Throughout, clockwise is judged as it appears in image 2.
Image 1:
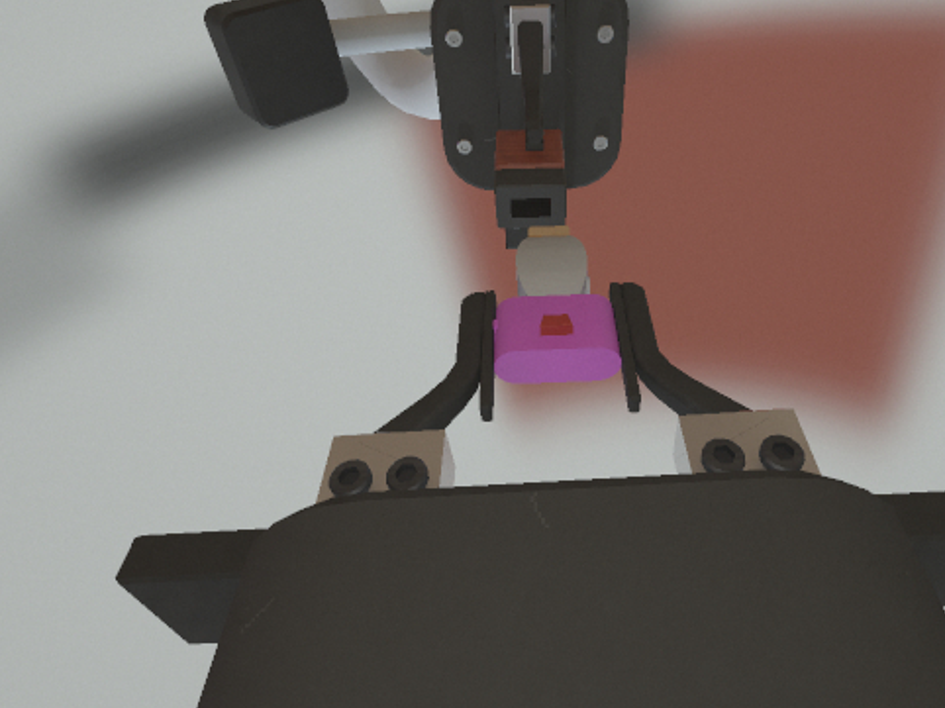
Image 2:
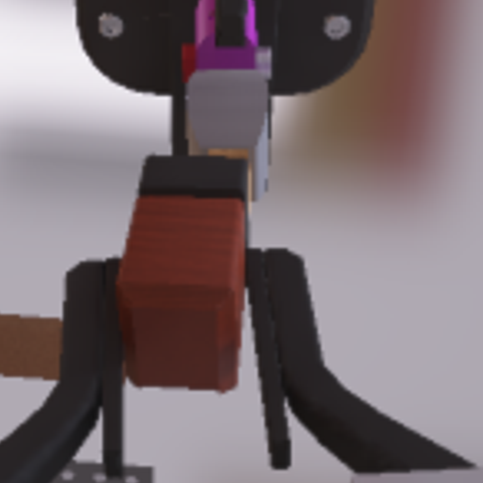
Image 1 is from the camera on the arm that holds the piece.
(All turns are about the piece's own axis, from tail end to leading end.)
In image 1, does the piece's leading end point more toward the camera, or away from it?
away
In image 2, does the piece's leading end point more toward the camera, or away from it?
toward
